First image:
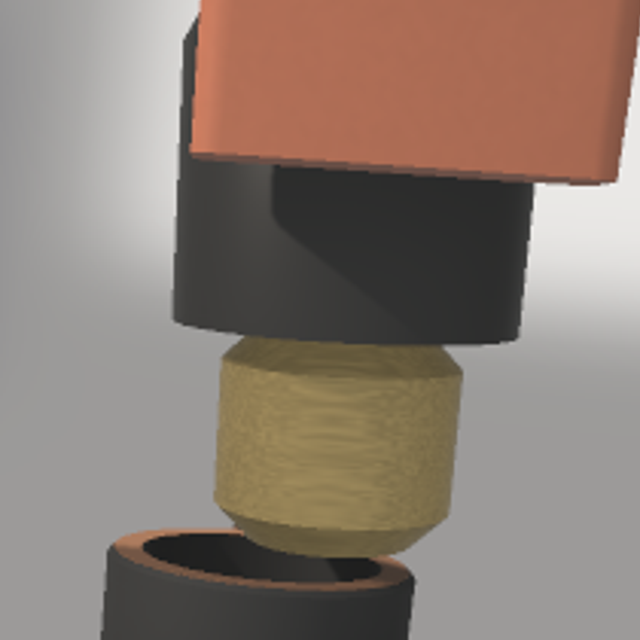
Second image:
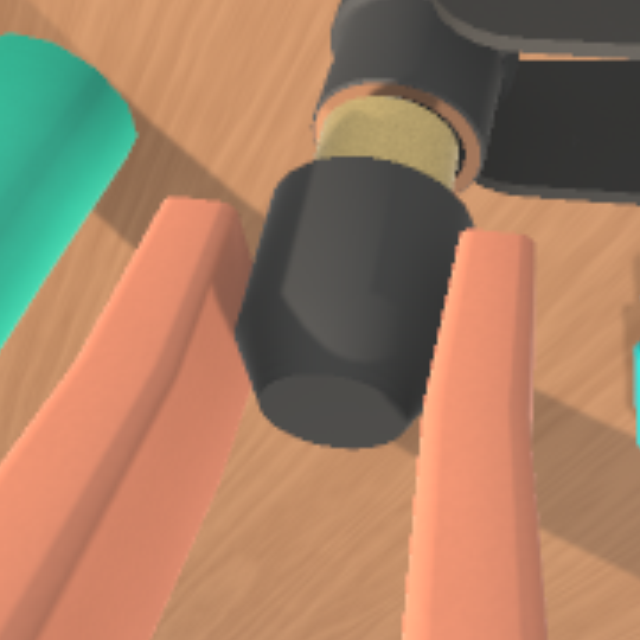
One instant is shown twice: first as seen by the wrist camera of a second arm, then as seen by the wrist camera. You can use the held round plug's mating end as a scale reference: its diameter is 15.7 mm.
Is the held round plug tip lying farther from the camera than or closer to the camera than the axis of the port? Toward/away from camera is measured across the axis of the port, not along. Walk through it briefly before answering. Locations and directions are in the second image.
The second image: tip at (393, 130), port at (397, 145)
The first image: tip at (328, 538), port at (261, 557)
Let g be the gap along the axis, d the offset away from the second image's camera, and s the offset to the right in the second image
s ≈ -1.0 mm
In the second image it looks -1.6 mm out along the axis: 0.74 g + 0.68 d = -1.6
In the first image it looks 4.3 mm across the axis (right is positive): -0.97 d - 0.23 s = 4.3
Solving: g = 1.7 mm, d = -4.2 mm
So: closer
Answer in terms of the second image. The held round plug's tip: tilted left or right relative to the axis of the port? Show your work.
Tip at (393, 130)
30 mm back along its center line: (347, 347)
If it were straight, that would be at (332, 339)
The difference has a component of 16.0 px right
At about 10.05 px/mm, that's 16.0 / 10.05 = 1.6 mm
Its back end leans asin(1.6 / 30) = 3° that way, so its tip points left
So: left
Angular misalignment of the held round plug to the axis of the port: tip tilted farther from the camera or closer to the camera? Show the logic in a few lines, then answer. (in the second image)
If it were straight, the held round plug would be seen about 47° from end-on
It's seen about 48° from end-on
Its back end leans 48 - 47 = 1° farther from the camera, so its tip points closer to the camera
So: closer
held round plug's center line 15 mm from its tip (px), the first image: (345, 310)
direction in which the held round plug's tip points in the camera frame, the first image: [-0.04, 0.95, 0.30]
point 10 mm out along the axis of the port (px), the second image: (380, 207)
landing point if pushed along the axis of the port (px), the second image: (396, 119)
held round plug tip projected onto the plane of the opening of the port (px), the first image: (325, 563)
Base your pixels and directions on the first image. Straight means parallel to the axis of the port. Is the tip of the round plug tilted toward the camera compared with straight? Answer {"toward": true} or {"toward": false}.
{"toward": false}
